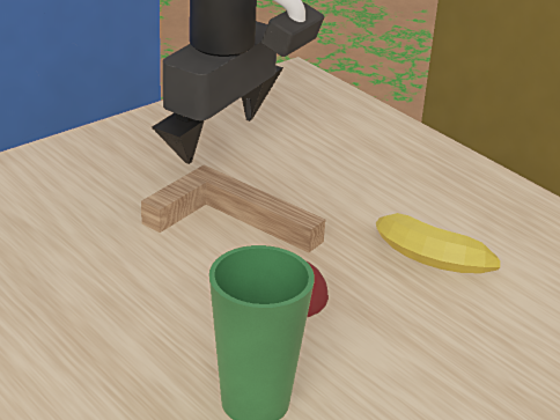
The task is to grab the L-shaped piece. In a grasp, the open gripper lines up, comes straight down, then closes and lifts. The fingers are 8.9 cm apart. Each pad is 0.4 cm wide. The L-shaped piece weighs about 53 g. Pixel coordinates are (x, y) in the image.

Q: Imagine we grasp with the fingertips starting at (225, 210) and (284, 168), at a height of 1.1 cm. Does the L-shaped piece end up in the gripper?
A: Yes.
